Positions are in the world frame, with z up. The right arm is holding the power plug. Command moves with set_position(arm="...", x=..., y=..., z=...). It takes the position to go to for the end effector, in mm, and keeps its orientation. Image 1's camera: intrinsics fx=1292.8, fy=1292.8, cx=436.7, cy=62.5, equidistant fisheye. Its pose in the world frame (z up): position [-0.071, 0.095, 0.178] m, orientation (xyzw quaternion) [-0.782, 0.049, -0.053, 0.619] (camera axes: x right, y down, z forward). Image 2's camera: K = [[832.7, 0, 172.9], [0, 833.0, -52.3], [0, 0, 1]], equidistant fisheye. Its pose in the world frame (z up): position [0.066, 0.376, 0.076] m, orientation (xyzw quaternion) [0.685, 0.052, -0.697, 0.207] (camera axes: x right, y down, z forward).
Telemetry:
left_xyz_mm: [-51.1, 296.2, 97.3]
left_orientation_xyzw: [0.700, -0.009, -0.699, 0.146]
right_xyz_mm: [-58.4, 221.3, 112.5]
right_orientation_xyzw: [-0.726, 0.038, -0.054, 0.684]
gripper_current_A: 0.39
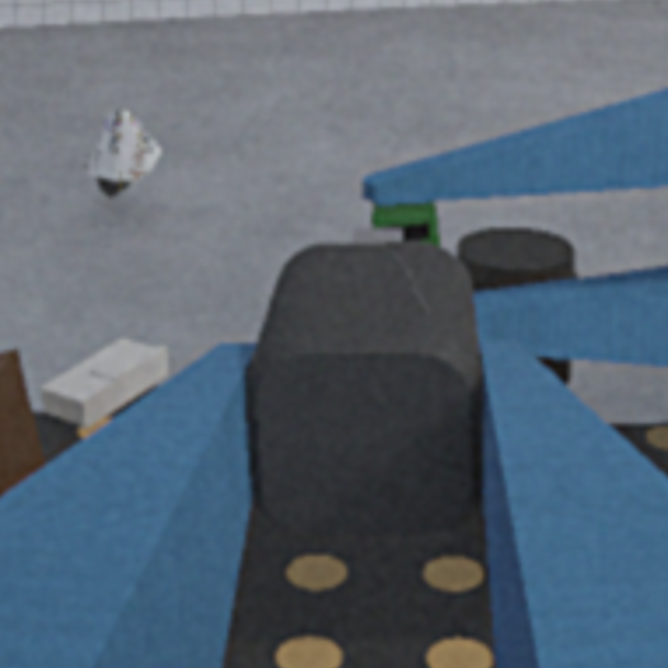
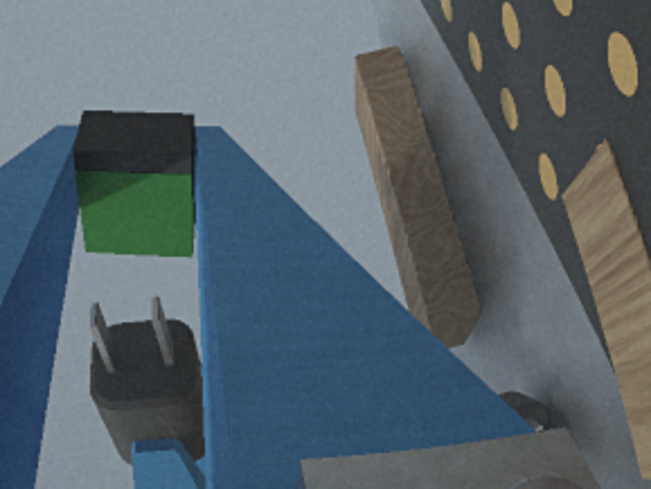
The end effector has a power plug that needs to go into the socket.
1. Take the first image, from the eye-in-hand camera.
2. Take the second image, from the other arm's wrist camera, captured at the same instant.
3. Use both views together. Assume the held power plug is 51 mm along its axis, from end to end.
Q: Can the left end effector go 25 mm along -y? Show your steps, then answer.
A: Now at [-51.1, 296.2, 97.3]
Move by [0.0, -25.0, 0.0]
x: -51.1 + 0.0 = -51.1
y: 296.2 - 25.0 = 271.2
z: 97.3 + 0.0 = 97.3
Answer: set_position(arm="left", x=-51.1, y=271.2, z=97.3)

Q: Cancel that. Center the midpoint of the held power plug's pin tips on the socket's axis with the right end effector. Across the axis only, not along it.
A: set_position(arm="right", x=-53.9, y=219.9, z=107.8)
